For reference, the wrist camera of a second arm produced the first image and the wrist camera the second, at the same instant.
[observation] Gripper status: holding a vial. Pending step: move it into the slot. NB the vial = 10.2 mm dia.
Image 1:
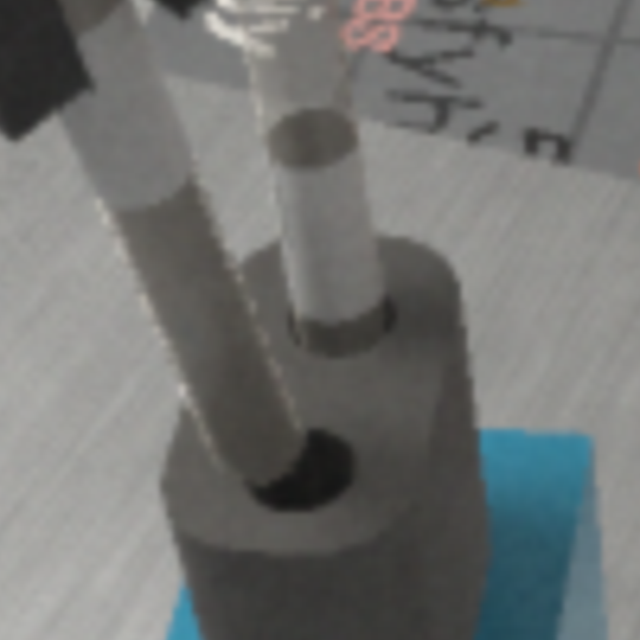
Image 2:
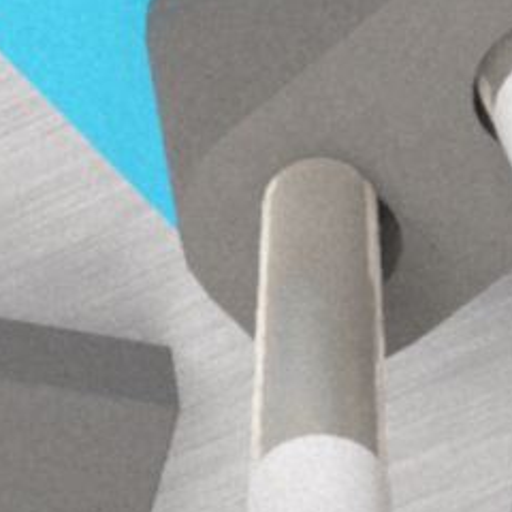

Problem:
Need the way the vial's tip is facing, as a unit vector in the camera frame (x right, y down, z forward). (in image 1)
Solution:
[0.18, 0.60, 0.78]

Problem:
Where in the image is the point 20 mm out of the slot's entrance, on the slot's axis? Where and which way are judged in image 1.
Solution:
[273, 338]

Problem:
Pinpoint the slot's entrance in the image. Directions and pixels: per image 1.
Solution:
[299, 469]

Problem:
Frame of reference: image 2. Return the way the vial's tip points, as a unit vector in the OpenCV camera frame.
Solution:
[0.00, -0.61, 0.79]

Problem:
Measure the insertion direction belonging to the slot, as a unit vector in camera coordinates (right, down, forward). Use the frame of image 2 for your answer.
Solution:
[-0.14, -0.61, 0.78]

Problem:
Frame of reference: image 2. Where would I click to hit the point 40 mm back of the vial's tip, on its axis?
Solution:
[319, 458]

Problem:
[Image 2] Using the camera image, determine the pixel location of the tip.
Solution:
[319, 205]

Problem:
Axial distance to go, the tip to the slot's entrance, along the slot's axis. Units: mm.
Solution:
0.8 mm

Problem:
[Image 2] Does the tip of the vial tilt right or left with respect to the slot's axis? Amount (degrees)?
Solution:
right, 8°

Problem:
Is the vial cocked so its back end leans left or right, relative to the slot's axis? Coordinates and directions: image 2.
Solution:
left

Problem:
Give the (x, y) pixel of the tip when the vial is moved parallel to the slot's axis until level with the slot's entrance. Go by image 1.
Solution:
[261, 454]

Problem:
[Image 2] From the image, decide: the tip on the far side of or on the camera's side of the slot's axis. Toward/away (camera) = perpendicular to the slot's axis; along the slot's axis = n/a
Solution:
camera's side

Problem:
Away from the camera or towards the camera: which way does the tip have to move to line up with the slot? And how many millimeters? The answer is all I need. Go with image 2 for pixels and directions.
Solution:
away, 5.0 mm

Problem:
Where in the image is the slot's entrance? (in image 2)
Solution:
[335, 247]

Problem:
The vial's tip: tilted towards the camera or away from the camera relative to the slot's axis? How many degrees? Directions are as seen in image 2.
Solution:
away, 2°

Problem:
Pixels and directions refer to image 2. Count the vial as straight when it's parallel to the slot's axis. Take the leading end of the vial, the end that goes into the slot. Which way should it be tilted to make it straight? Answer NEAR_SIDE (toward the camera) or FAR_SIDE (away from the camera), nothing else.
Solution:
NEAR_SIDE

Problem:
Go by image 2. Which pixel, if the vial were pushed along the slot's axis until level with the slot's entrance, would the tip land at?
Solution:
[318, 201]

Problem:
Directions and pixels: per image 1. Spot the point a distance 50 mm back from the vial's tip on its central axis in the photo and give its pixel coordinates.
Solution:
[125, 130]

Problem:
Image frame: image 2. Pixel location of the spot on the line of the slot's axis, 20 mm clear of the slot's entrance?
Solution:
[369, 363]

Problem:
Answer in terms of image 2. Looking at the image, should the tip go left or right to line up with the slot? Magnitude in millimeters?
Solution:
right, 0.2 mm

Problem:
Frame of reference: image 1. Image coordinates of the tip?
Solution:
[260, 450]

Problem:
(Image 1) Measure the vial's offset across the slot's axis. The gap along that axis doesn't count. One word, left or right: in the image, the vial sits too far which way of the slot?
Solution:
left

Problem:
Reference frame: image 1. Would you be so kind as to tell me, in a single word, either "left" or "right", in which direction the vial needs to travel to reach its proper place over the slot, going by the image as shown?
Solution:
right
